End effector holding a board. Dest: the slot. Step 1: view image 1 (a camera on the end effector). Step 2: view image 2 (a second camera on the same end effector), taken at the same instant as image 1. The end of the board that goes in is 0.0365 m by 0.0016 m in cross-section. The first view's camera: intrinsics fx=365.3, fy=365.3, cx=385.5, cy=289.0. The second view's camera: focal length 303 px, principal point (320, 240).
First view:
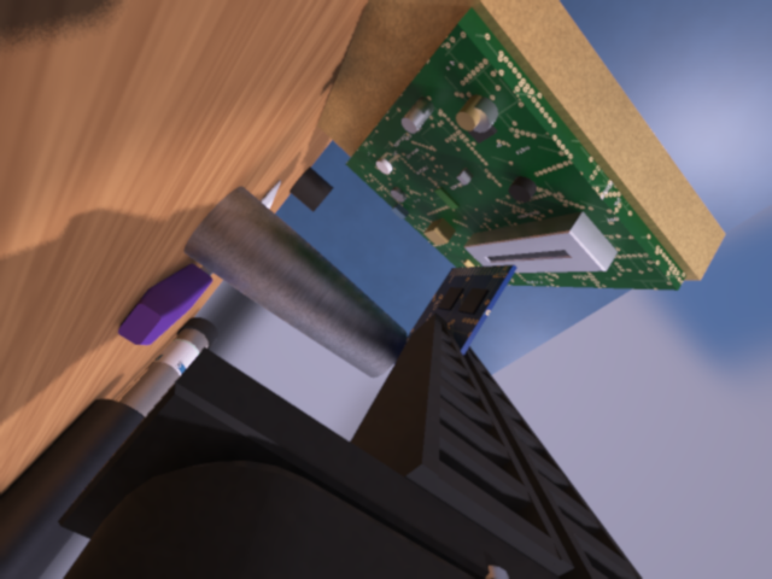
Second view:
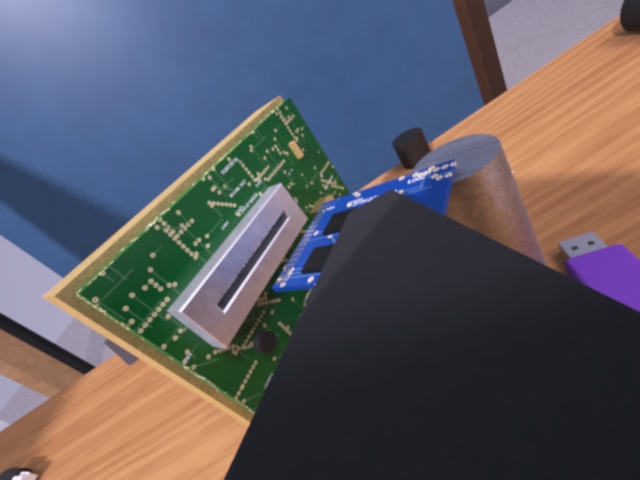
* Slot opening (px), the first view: (521, 257)
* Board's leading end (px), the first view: (480, 267)
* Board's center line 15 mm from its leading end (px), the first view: (458, 302)
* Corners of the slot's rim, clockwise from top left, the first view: (485, 257), (564, 250), (569, 256), (490, 262)
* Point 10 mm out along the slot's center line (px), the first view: (505, 280)
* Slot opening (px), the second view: (257, 255)
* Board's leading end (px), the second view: (302, 242)
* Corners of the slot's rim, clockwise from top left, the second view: (284, 211), (289, 217), (224, 310), (217, 304)
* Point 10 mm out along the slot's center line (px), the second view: (280, 251)
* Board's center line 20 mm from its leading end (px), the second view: (354, 230)
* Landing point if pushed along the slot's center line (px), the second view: (283, 245)
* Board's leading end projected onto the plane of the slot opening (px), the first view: (493, 248)
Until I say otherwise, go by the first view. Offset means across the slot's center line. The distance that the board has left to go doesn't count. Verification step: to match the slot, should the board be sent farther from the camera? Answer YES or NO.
NO
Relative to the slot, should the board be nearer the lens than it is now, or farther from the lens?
Nearer
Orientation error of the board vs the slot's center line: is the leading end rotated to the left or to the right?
Left
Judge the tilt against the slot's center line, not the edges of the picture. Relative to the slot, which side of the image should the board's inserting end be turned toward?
Right
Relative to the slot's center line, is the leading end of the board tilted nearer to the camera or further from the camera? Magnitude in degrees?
1 degree nearer
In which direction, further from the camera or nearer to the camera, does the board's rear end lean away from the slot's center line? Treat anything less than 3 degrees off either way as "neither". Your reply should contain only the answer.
neither
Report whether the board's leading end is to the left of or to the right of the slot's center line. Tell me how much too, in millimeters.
9.4 mm left
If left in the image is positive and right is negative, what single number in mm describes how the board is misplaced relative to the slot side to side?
+9.4 mm
